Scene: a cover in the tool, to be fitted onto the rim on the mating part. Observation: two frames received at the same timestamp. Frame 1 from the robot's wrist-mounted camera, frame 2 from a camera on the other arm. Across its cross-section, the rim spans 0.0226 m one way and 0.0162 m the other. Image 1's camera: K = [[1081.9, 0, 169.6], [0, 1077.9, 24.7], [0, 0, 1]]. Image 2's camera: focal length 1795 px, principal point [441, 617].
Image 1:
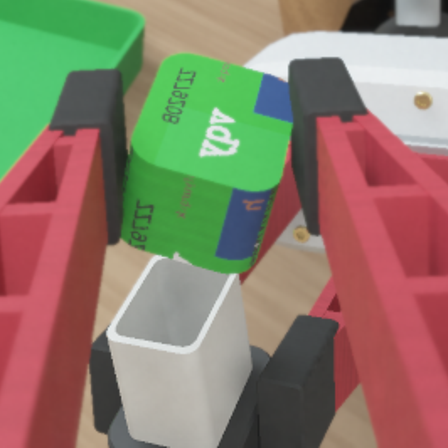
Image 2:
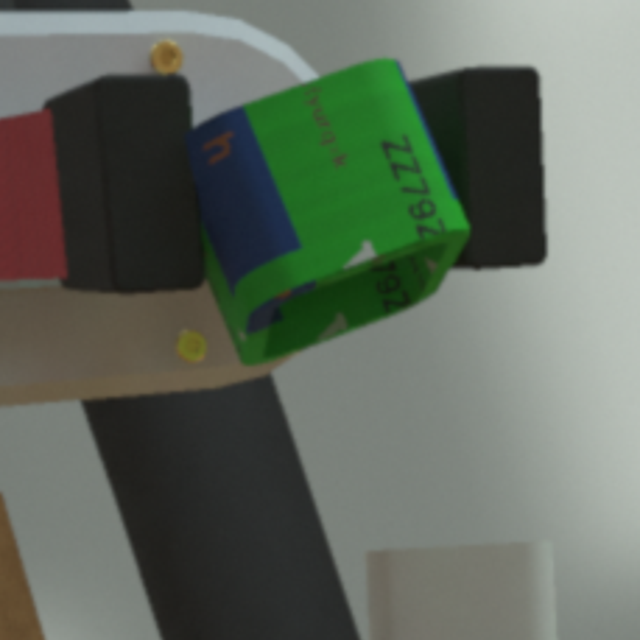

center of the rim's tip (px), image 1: [174, 300]
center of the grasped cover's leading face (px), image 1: [197, 199]
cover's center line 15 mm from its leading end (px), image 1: [216, 124]
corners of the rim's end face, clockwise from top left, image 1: [156, 250], [241, 263], [194, 356], [101, 338]
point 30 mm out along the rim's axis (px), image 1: [145, 150]
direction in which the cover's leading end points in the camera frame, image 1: [-0.16, 0.82, 0.55]
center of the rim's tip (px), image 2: [458, 551]
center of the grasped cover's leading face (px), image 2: [351, 303]
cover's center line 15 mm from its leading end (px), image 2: [289, 154]
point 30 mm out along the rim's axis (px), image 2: [440, 223]
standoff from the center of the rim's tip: 24 mm
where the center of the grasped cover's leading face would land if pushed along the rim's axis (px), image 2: [364, 557]
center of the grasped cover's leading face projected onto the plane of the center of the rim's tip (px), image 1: [217, 317]

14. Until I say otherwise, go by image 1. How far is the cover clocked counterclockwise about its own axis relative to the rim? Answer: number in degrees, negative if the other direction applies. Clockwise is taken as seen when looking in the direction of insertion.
10

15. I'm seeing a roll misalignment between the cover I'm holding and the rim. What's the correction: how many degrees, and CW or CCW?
10° CW

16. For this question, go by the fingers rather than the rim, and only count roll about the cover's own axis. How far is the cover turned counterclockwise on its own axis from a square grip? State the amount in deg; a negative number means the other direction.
-13

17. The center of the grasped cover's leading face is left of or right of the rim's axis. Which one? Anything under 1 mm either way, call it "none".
right

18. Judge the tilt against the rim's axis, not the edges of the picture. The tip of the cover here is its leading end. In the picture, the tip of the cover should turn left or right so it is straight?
right

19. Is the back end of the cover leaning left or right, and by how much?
Right, 17°

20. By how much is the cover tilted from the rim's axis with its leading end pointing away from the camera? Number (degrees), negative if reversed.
10

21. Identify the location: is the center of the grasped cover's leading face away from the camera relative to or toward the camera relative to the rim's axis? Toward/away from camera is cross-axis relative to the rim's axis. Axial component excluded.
toward
